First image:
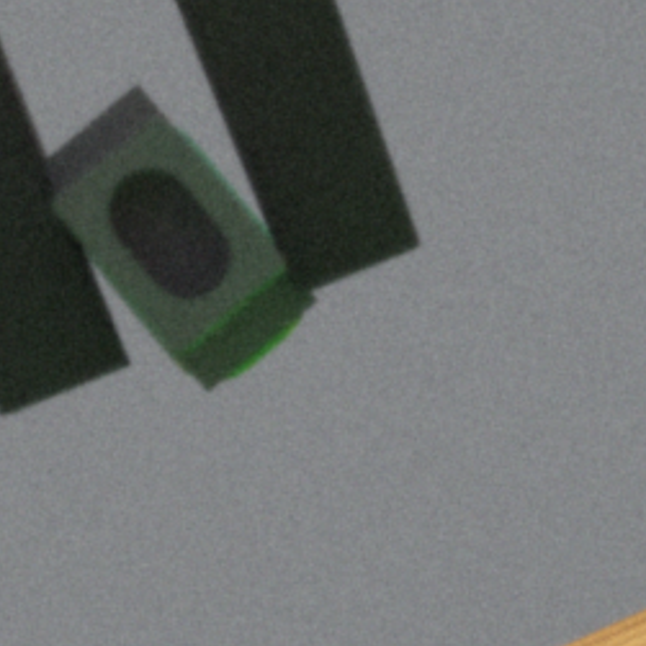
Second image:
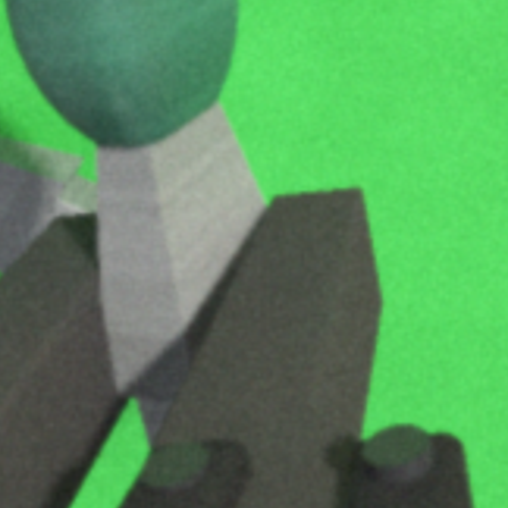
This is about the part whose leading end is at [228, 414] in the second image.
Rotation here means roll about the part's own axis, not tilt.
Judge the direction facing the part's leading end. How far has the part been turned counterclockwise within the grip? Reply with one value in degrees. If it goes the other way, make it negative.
18
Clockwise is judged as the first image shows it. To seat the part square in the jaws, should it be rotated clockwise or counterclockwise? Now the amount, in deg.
18 degrees clockwise
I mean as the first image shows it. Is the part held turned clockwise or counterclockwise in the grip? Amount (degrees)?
18 degrees counterclockwise
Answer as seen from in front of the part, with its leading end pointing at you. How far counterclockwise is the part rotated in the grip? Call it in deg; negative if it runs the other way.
18
